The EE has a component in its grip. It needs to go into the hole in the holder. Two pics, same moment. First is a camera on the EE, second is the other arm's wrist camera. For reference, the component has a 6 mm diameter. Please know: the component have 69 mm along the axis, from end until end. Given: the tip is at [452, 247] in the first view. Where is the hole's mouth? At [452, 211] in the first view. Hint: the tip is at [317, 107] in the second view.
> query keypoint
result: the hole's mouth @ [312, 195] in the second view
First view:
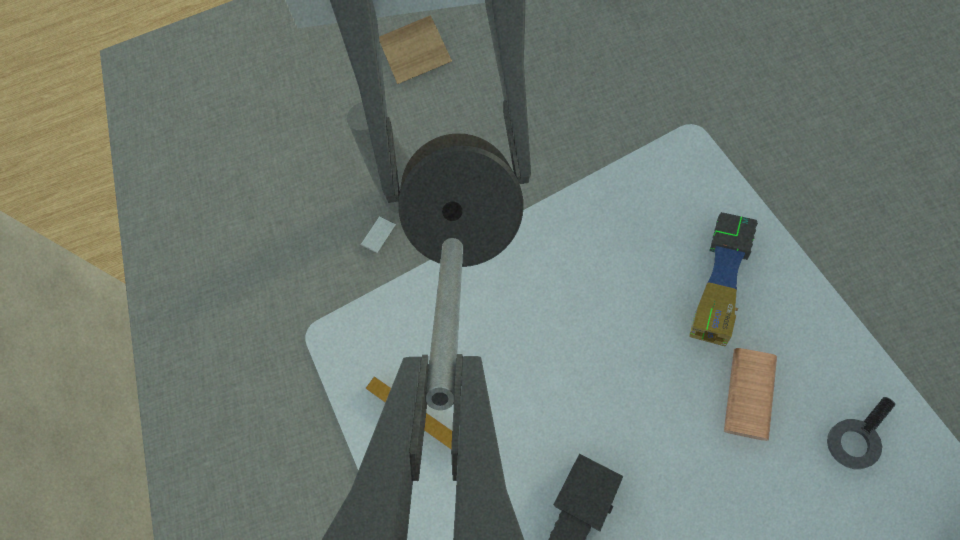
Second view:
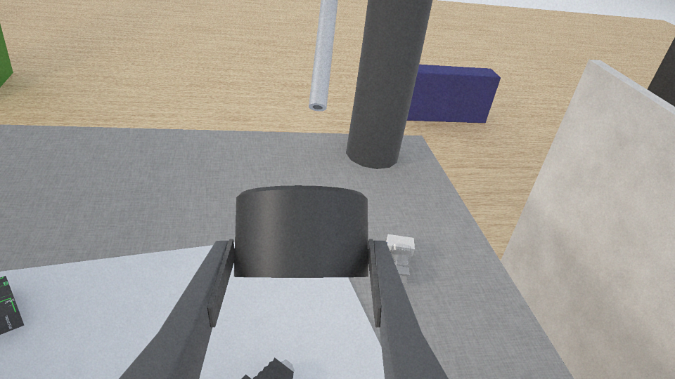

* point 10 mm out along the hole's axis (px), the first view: [453, 219]
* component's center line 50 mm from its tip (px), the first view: [444, 344]
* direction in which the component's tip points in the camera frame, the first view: [0.01, -0.46, 0.89]
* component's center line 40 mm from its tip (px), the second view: [329, 3]
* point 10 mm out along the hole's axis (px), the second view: [312, 164]
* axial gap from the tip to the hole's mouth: 29.9 mm
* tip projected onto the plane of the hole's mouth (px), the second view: [317, 196]
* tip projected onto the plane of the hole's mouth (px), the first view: [448, 218]

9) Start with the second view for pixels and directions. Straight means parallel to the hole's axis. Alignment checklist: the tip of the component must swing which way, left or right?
right

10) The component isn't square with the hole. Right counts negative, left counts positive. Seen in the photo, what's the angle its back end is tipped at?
-6°

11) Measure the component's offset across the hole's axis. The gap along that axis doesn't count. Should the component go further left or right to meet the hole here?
left

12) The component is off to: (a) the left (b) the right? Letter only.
b

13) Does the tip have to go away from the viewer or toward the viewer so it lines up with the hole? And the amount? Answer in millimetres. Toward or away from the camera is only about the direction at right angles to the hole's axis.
toward, 2.2 mm

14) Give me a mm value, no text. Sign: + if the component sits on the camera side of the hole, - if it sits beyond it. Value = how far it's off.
-2.2

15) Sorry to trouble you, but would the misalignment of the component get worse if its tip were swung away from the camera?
No

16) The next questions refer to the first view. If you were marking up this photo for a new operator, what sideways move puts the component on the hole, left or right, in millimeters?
Right, 1.4 mm

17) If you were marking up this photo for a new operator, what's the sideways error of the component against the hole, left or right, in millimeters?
Left, 1.4 mm
